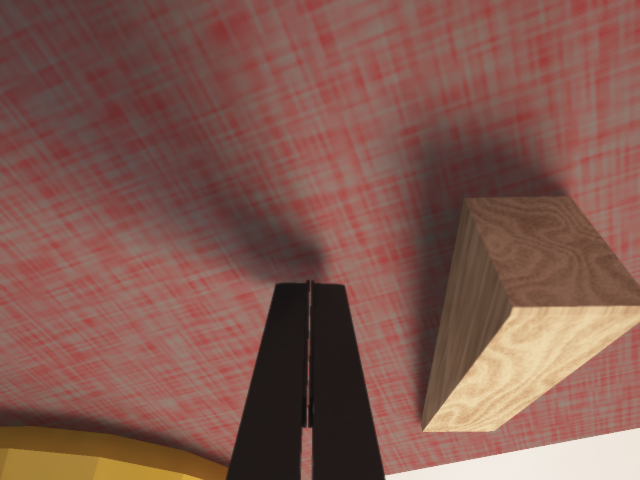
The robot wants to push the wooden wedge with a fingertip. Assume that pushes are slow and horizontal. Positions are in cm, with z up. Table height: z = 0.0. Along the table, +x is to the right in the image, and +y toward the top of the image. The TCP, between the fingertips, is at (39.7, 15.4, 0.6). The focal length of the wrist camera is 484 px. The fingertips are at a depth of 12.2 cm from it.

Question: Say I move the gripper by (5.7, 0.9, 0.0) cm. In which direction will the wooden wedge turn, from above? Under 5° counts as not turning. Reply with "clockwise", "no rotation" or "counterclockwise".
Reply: clockwise

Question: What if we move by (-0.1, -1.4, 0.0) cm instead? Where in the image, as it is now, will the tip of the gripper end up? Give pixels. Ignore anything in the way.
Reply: (306, 334)
